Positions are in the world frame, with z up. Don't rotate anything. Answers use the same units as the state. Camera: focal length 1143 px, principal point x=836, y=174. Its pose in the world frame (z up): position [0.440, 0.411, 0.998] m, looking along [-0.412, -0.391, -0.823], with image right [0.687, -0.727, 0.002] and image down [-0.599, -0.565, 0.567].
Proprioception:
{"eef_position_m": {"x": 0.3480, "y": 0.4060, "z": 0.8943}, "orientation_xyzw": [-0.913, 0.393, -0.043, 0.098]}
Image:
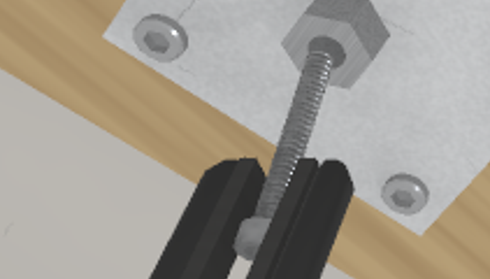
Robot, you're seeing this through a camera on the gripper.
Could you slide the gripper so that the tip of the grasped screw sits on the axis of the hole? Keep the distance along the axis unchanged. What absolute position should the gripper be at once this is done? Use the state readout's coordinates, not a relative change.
{"x": 0.3478, "y": 0.4059, "z": 0.8943}
